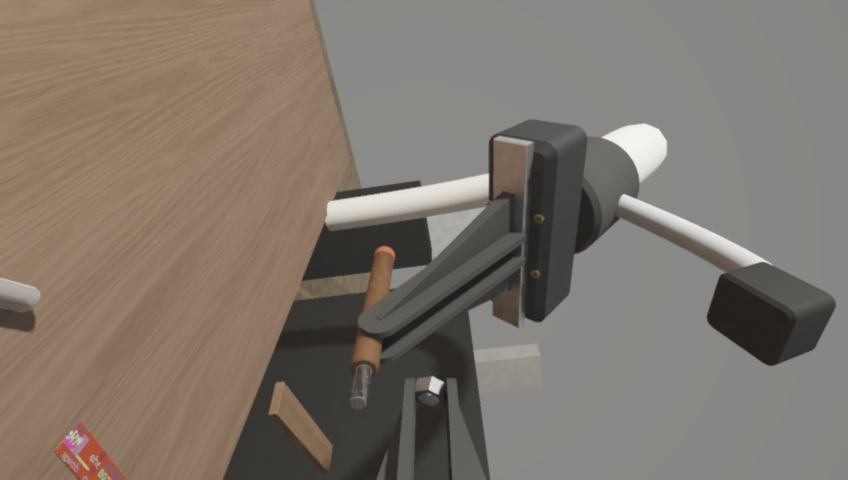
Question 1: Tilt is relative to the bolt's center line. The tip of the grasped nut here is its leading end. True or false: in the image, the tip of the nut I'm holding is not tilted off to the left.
True
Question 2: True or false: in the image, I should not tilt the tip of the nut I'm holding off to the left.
False
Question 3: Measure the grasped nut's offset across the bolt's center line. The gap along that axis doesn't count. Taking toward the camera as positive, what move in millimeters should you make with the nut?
-13.9 mm
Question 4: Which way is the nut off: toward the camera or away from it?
Toward the camera, 13.9 mm.
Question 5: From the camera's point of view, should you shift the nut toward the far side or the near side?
The far side
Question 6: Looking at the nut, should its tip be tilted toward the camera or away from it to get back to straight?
away
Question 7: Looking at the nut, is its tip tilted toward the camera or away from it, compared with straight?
toward
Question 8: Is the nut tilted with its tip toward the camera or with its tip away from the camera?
It's tilted 12° with its tip toward the camera.
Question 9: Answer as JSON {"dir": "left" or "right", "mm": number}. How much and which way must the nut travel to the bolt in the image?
{"dir": "left", "mm": 24.1}
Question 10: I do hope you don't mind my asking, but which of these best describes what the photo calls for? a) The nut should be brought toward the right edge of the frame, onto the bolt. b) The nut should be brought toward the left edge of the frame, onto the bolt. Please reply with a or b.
b
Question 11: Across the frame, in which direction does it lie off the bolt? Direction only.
right
